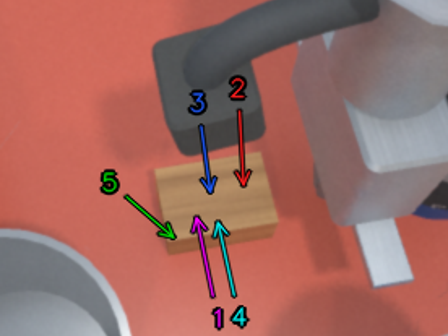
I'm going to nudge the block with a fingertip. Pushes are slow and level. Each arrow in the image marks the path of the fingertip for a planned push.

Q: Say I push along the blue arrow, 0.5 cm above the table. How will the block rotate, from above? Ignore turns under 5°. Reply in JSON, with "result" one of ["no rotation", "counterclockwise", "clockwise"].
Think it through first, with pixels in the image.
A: The push goes from (201, 126) to (210, 191).
In the image, it goes mostly down.
The center of mass is at (214, 203). Projected to the push's height, it's at (213, 208).
The push's line passes through the center of mass.
Pushing down, through the center of mass, slides it with almost no turn.
Answer: {"result": "no rotation"}
